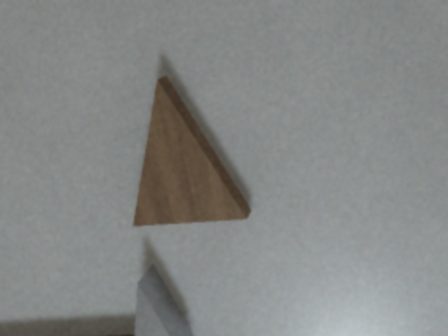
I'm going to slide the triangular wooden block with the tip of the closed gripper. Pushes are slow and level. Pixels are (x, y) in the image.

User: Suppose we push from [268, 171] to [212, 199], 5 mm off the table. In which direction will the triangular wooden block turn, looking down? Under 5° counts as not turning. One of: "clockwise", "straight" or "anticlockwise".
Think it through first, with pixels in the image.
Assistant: In the image, it goes mostly left.
The center of mass is at [183, 174].
The push's line passes below the center of mass.
Pushing left, below the center of mass, turns it clockwise.
Answer: clockwise
